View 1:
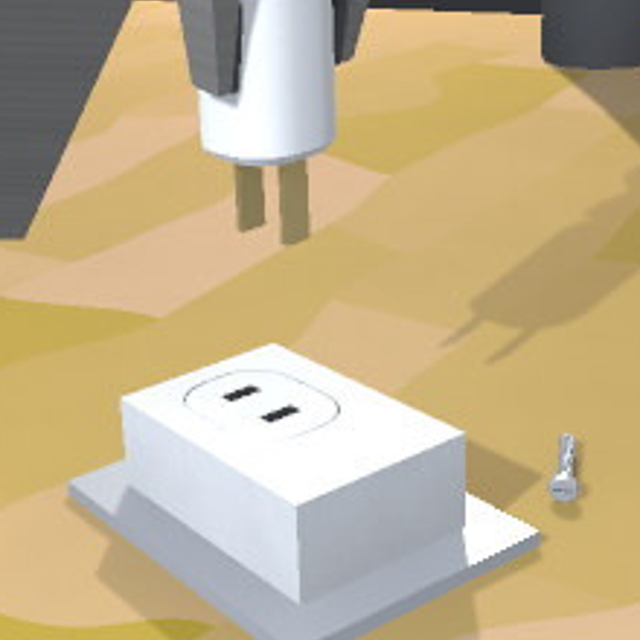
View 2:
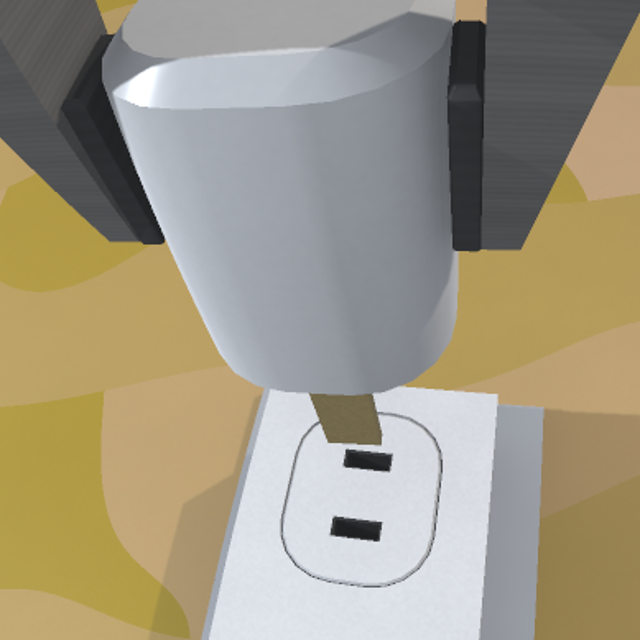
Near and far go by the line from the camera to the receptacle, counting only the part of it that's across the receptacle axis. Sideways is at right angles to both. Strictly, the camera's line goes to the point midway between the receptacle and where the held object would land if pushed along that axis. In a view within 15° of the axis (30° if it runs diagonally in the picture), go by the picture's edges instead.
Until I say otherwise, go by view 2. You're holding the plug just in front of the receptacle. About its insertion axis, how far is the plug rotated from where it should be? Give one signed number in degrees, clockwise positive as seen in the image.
-4°
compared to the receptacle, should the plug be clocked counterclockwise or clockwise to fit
clockwise
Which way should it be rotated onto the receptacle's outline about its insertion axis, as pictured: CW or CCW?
CW
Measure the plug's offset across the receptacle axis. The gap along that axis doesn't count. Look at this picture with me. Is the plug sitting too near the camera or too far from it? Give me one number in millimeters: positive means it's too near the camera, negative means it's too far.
+2.7 mm
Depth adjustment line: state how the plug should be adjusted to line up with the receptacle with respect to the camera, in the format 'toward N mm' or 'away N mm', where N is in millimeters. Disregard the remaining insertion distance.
away 2.7 mm
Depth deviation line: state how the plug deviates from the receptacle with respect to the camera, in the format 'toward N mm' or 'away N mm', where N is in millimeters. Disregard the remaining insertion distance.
toward 2.7 mm
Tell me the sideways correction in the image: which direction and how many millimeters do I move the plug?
Left, 4.3 mm
